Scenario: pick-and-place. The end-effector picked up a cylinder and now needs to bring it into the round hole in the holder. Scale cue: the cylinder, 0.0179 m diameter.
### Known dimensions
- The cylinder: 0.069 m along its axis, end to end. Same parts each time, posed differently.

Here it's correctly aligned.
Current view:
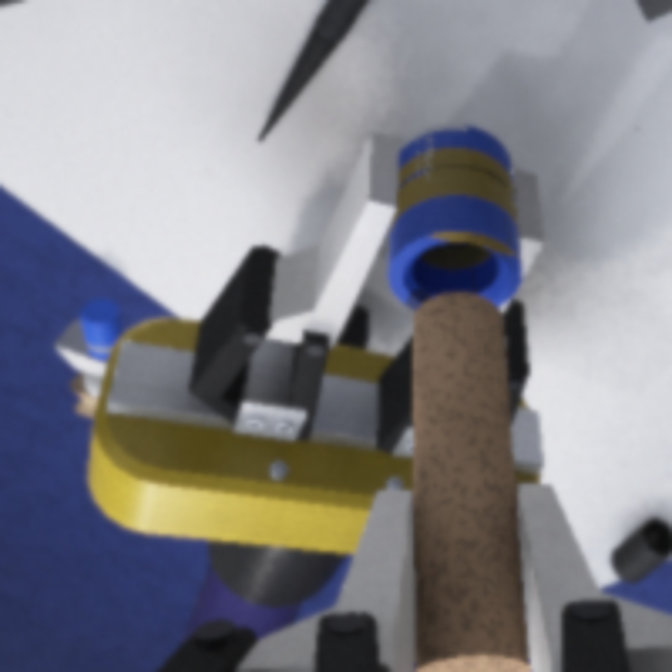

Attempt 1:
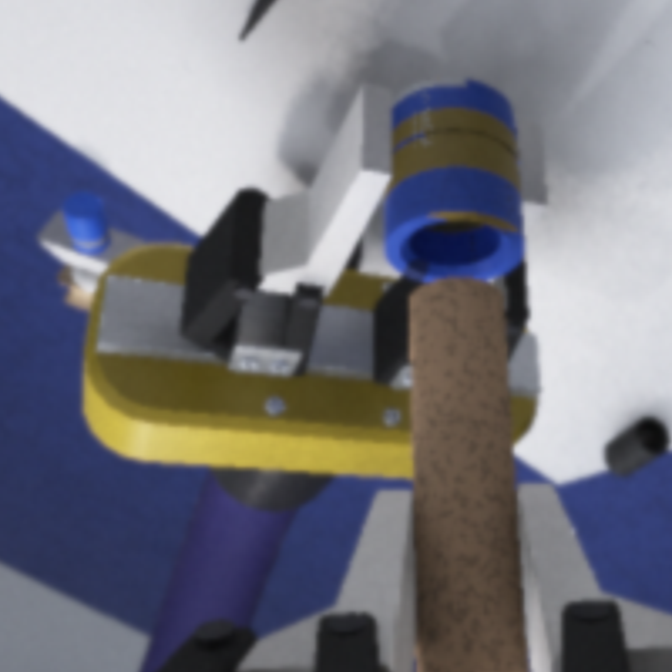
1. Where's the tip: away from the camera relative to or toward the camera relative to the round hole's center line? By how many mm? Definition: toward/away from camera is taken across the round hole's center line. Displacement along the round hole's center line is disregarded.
0 mm
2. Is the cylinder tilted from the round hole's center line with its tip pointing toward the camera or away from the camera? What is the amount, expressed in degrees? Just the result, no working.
0°
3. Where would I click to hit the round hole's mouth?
(455, 250)
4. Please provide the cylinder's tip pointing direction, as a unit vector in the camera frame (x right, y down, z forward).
[-0.05, -0.90, 0.44]

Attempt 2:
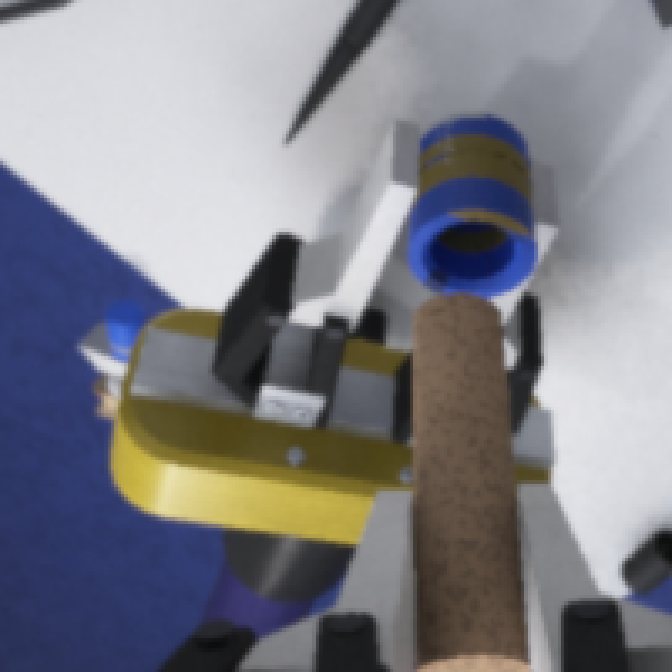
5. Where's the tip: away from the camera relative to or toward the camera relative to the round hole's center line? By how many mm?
toward, 2 mm
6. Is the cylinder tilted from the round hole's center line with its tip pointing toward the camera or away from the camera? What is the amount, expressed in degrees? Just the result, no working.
toward, 2°
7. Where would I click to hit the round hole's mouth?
(472, 257)
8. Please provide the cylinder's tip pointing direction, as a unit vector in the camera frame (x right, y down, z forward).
[-0.05, -0.80, 0.59]
